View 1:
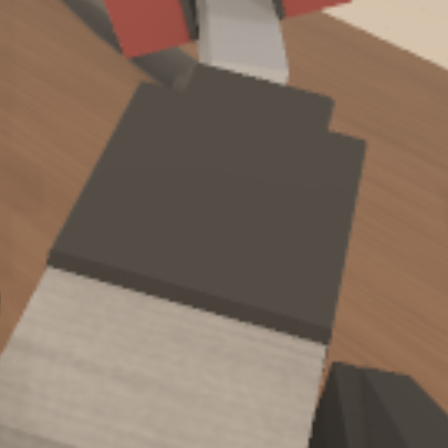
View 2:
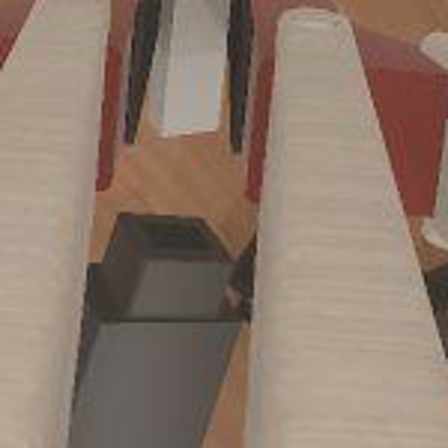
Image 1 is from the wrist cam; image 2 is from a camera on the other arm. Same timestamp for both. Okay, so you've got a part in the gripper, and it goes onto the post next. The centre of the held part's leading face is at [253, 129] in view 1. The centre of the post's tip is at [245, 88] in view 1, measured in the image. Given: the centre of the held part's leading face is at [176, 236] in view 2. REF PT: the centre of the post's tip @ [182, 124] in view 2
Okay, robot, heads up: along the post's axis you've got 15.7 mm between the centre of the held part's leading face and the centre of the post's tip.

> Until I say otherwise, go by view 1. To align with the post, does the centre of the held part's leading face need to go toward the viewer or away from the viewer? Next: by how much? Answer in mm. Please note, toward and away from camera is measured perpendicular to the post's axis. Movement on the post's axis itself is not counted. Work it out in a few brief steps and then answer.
View 1: leading end at [253, 129], post at [245, 88]
View 2: leading end at [176, 236], post at [182, 124]
Let g be the gap along the axis, d the offset away from view 1's camera, and s the offset to the right in view 1
s ≈ 0.2 mm
In view 1 it looks 4.3 mm out along the axis: 0.48 g + 0.88 d = 4.3
In view 2 it looks 15.7 mm out along the axis: 0.9 g - 0.43 d - 0.05 s = 15.7
Solving: g = 15.7 mm, d = -3.7 mm
=> 3.7 mm away
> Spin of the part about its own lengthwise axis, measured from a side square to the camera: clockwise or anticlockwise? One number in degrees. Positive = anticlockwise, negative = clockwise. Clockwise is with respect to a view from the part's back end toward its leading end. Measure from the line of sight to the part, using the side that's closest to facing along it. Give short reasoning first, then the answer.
Across its leading end, its midline runs from [183, 110] to [324, 148]
Square to the camera, that would run from [185, 104] to [322, 154]
So it's rolled about 6° anticlockwise
=> 6
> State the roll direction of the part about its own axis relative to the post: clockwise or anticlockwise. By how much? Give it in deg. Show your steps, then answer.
Across its leading end, its midline runs from [183, 110] to [324, 148]
Matched to the post, that would run from [183, 110] to [324, 148]
So it's rolled about 0°
=> 0°
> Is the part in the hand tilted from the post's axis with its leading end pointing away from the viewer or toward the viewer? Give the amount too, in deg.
5° away
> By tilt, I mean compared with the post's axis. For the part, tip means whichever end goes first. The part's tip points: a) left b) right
b
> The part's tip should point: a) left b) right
a
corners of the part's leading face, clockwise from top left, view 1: [193, 59], [336, 97], [312, 198], [173, 160]
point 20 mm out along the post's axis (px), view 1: [258, 183]
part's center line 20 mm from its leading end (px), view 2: [135, 362]
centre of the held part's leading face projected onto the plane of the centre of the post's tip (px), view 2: [186, 136]
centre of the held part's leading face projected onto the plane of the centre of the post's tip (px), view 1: [243, 59]
